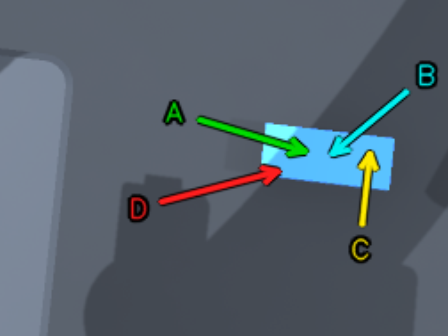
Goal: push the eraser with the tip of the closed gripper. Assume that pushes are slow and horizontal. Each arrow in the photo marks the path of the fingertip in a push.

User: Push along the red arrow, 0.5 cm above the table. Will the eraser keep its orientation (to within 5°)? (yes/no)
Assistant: yes
